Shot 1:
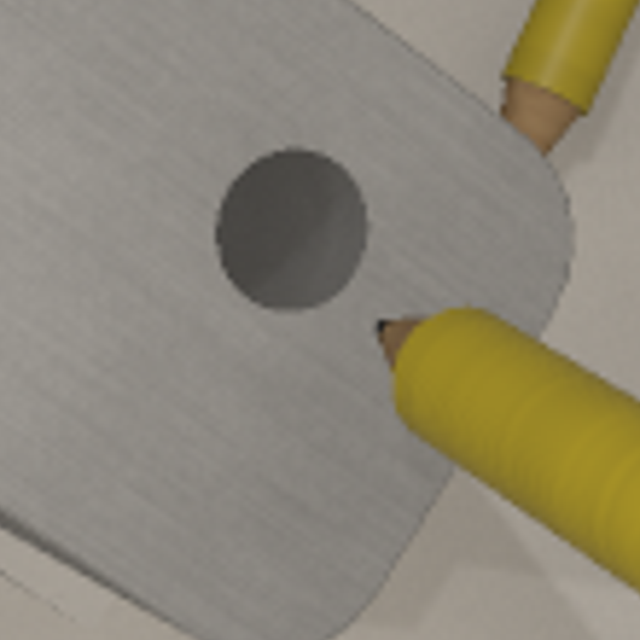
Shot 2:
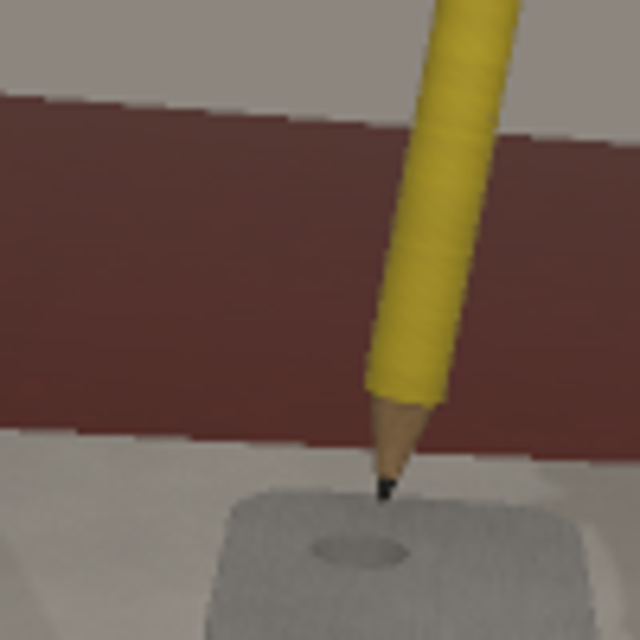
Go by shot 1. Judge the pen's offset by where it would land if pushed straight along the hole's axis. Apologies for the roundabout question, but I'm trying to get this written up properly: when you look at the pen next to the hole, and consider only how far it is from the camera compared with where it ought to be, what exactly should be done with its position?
Move it closer to the camera
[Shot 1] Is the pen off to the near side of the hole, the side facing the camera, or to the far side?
far
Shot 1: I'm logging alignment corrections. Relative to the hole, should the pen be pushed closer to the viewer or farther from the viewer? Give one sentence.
It should be pushed closer to the viewer.
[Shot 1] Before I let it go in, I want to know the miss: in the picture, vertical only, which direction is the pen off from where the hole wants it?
Down
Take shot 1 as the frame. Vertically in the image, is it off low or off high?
Low
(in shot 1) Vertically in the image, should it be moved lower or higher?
Higher
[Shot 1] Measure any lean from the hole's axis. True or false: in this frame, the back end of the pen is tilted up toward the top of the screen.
False
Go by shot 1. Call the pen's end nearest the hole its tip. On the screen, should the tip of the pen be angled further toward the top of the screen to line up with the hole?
No
